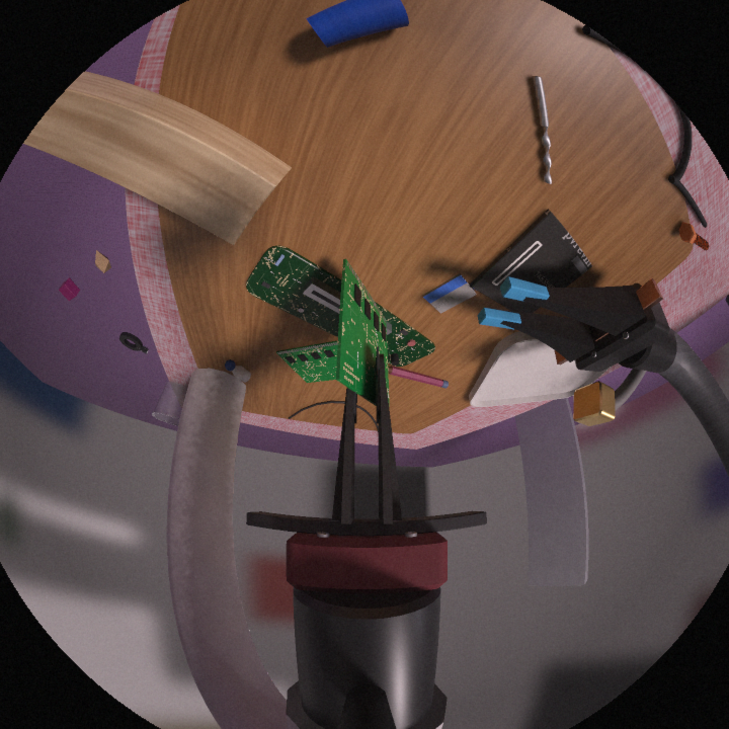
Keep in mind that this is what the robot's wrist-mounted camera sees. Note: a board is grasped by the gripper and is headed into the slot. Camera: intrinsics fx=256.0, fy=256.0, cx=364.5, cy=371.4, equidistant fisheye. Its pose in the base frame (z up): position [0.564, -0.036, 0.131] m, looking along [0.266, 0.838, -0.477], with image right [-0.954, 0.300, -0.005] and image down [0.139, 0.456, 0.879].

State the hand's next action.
Tilt the board's tail end 6 degrees nearer to the camera, pivoting on its leading end. Turn it 24 degrees anticlockwise, as seen from its tail end. Shift the board 10.7 mm to the left and 24.2 mm further from the camera. Then guide it straight in.
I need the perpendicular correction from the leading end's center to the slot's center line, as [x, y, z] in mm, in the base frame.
[18.2, 19.2, 0.0]
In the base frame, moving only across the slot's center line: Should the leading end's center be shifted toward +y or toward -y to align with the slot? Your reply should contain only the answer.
+y
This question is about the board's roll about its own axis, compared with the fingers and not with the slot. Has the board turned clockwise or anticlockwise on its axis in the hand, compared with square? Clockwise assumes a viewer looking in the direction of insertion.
anticlockwise
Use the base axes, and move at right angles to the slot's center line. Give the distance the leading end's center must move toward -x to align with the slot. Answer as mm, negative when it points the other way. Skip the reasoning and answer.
-18.2
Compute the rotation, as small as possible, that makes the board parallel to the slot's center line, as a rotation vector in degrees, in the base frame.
[6, -2, 0]
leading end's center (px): (367, 293)
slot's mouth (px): (351, 313)
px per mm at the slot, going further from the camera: 0.9
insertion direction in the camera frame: [0.01, -0.88, 0.48]
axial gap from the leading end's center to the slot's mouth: 3.9 mm
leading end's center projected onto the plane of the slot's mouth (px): (367, 289)
